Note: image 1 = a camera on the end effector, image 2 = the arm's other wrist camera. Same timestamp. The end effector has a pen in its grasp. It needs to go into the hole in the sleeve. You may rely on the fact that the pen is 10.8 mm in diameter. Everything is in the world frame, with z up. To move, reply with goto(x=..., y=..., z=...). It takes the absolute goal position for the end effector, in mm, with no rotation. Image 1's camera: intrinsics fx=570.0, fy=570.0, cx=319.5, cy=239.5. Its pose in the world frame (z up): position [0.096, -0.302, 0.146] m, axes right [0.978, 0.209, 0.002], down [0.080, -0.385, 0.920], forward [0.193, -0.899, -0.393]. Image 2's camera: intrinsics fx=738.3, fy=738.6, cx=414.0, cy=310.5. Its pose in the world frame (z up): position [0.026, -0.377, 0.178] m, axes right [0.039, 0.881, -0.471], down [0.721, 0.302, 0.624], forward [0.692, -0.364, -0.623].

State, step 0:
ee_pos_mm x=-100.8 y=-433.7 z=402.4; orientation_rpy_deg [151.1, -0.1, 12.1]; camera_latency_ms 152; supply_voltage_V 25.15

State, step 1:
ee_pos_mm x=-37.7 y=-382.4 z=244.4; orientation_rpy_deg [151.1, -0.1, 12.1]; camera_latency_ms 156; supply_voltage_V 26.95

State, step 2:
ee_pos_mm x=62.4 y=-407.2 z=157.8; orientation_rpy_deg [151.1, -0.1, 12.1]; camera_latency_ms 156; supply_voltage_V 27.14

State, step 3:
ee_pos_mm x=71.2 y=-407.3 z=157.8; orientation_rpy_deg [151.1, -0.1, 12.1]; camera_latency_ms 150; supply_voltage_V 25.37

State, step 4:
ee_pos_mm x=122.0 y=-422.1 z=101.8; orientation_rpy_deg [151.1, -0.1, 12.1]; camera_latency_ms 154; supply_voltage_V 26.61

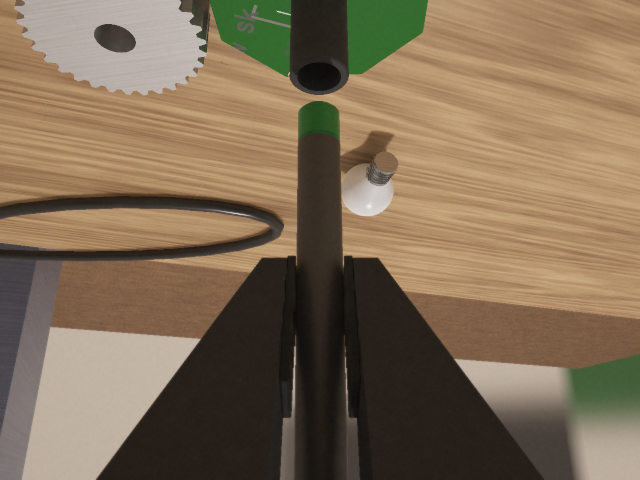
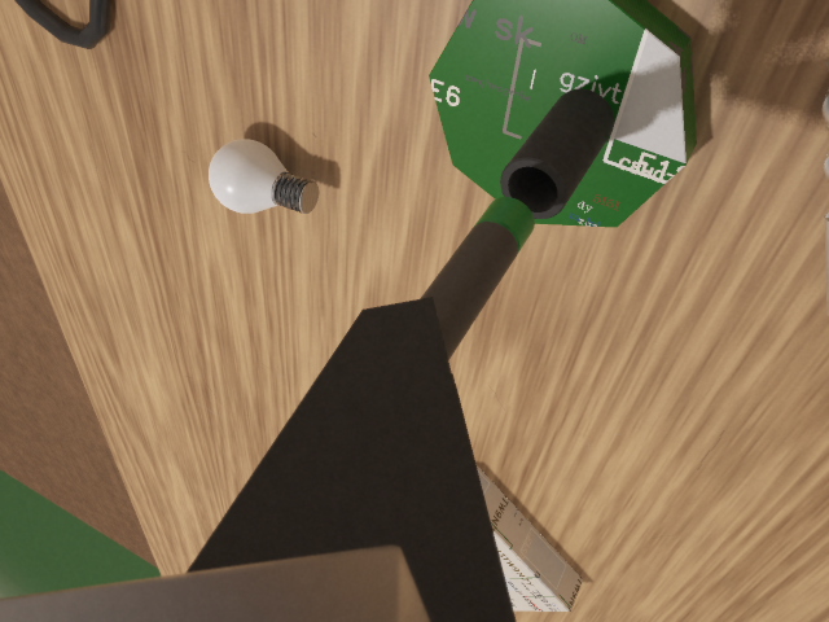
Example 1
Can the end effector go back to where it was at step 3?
goto(x=71.2, y=-407.3, z=157.8)
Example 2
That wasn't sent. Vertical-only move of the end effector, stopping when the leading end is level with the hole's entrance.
goto(x=122.0, y=-422.1, z=91.0)
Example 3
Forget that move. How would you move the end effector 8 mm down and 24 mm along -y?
goto(x=122.0, y=-446.1, z=93.8)
